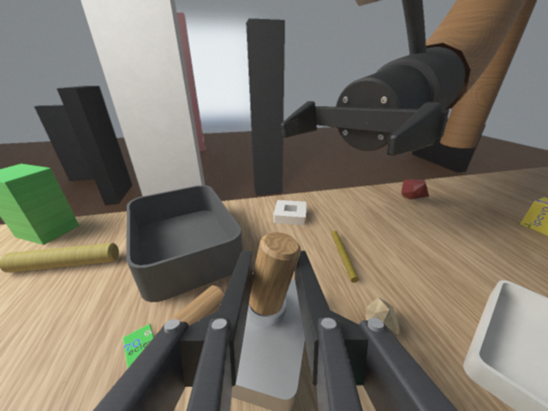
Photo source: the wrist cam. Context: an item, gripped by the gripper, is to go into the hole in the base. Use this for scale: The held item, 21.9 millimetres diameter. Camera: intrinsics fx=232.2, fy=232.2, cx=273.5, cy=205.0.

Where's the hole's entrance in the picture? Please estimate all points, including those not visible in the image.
(265, 301)
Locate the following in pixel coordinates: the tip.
(265, 301)
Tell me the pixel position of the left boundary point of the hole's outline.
(249, 302)
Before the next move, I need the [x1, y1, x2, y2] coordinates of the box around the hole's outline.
[249, 288, 282, 316]
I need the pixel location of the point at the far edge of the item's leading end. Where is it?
(264, 289)
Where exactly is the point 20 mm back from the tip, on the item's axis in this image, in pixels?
(271, 278)
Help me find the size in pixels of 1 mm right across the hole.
1.5
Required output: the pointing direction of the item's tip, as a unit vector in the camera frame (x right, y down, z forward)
[-0.20, 0.86, 0.48]
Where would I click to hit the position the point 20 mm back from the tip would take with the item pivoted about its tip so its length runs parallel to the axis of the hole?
(264, 278)
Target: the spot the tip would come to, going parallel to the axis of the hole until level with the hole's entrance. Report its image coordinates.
(265, 313)
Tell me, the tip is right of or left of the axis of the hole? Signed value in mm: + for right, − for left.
-0.4
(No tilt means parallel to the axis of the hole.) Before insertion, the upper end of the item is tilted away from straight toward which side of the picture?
Right
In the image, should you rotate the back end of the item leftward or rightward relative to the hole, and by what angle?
Leftward, 12°
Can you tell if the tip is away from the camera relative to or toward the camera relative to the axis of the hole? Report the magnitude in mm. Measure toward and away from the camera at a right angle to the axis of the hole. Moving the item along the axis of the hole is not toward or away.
8.9 mm toward
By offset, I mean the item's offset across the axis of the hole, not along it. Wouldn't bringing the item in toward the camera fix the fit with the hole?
No
